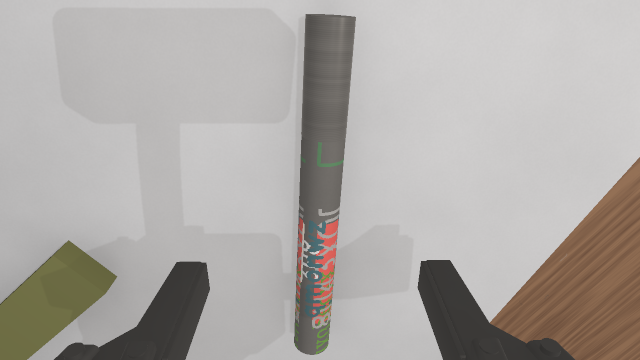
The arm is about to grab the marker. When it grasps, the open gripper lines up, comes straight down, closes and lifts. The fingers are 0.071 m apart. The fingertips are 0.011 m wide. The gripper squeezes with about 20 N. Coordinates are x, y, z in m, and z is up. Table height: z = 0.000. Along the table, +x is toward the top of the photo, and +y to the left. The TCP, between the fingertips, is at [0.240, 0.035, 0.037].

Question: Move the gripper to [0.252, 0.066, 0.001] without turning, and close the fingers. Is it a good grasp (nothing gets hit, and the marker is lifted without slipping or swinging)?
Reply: No.
